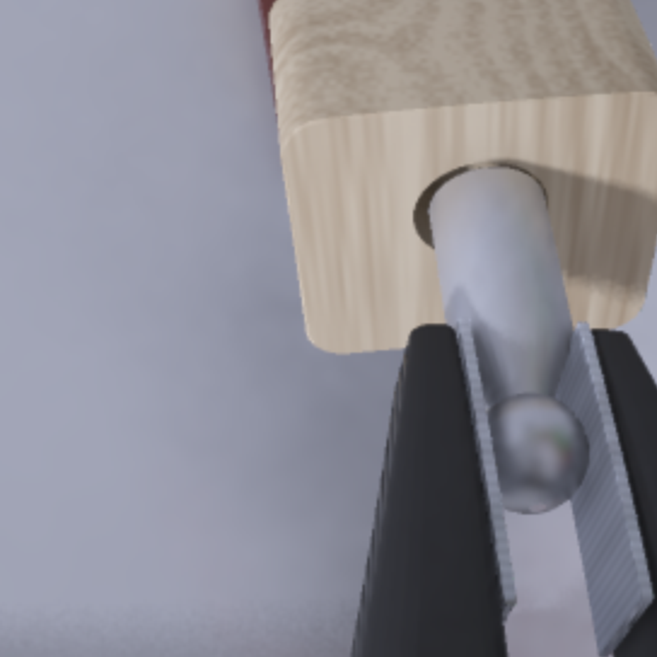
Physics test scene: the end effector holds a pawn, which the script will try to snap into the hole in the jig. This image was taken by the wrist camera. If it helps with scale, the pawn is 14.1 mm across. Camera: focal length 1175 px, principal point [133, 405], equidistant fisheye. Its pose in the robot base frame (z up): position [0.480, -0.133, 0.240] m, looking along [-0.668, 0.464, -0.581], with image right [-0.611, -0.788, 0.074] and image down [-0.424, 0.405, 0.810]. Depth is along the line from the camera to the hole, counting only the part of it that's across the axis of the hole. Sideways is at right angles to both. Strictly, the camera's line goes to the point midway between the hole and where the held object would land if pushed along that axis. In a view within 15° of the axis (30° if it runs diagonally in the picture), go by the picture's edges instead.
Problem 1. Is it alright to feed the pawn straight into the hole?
No. Swing the pawn's rear end 3 degrees closer to the camera, pivoting on its leading end. Move the pawn 2.2 mm farther from the camera. Then push it straight in.
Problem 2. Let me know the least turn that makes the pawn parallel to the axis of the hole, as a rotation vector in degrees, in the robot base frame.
[2, 3, 0]
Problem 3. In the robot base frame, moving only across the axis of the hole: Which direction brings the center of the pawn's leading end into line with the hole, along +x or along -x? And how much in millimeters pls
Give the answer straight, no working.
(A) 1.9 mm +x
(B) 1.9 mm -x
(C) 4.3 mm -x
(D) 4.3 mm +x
B
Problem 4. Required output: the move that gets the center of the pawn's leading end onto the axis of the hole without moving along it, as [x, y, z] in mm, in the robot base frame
[-1.9, 1.4, 0.0]
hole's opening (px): [481, 212]
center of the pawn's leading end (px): [486, 203]
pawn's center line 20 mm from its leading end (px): [512, 342]
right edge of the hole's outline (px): [548, 198]
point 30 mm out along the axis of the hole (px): [522, 418]
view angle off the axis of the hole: 48 degrees
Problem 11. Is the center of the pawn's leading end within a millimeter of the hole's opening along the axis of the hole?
yes
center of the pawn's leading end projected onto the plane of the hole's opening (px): [485, 198]
